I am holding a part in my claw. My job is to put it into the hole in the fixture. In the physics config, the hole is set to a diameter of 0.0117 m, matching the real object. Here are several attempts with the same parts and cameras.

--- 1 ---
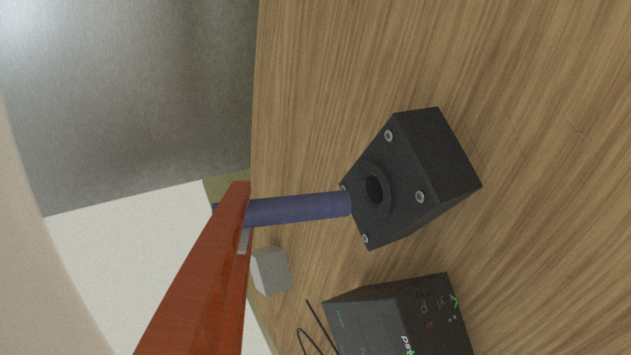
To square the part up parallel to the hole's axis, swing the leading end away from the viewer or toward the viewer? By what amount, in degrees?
9 deg away
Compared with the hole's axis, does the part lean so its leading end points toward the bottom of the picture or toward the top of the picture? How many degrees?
9 deg down

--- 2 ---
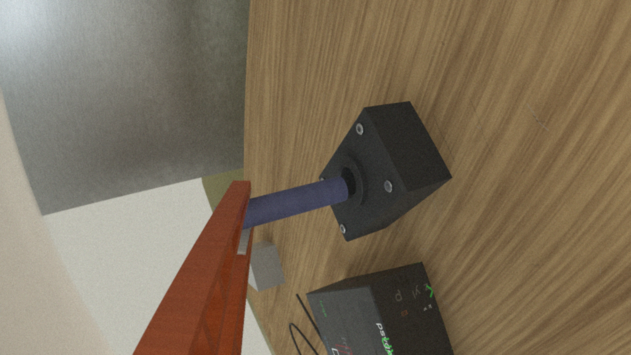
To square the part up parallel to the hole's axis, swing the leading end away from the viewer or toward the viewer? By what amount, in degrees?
0 deg
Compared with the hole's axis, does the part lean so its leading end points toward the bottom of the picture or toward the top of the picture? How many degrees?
0 deg

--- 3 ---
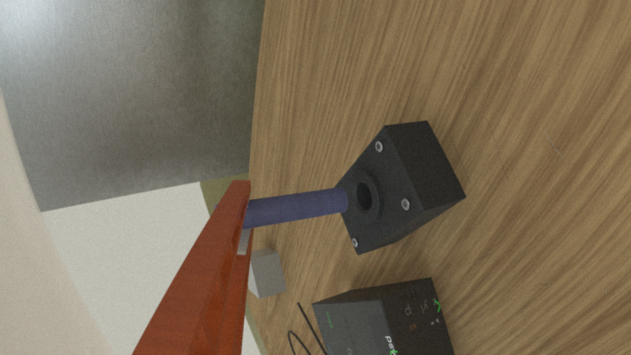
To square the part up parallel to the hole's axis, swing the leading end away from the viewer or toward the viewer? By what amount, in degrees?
1 deg toward
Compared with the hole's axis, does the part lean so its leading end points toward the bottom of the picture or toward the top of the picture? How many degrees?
4 deg down

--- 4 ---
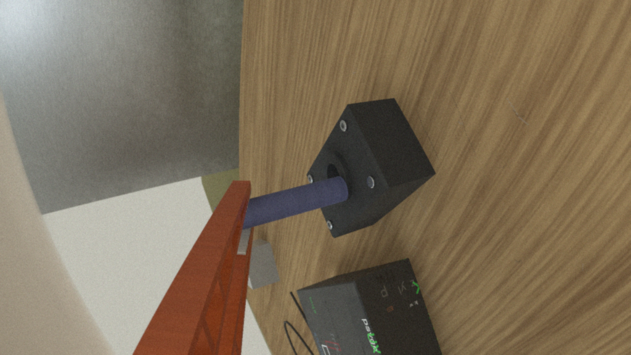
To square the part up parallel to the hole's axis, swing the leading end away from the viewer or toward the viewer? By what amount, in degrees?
0 deg
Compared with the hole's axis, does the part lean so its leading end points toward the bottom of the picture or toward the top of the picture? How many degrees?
0 deg

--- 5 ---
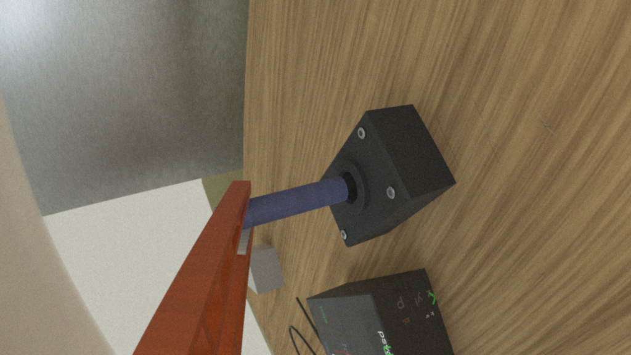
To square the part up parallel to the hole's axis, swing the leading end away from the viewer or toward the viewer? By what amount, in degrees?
0 deg
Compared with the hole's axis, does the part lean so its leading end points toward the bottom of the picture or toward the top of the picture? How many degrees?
0 deg

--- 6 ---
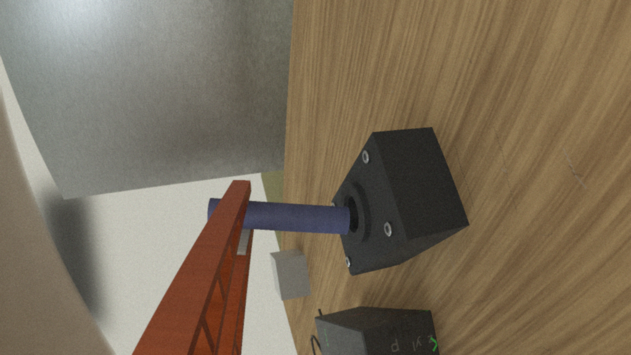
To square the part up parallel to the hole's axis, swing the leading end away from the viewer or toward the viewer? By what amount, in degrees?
6 deg away
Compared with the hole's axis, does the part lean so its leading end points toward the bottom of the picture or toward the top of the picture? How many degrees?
13 deg down
